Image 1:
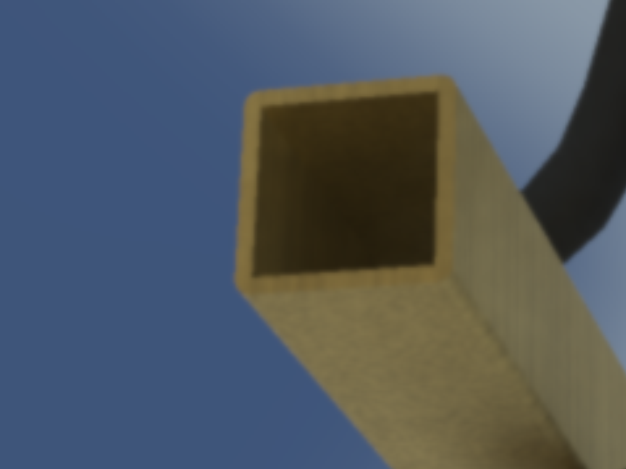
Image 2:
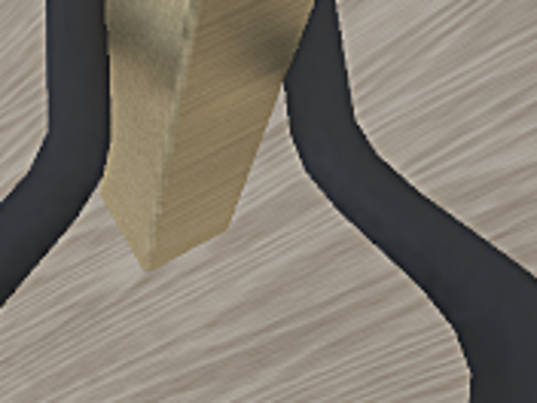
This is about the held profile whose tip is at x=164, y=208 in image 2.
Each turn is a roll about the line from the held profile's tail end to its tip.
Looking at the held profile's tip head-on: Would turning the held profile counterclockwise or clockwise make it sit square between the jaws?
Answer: Counterclockwise

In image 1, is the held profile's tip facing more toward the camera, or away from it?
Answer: Toward
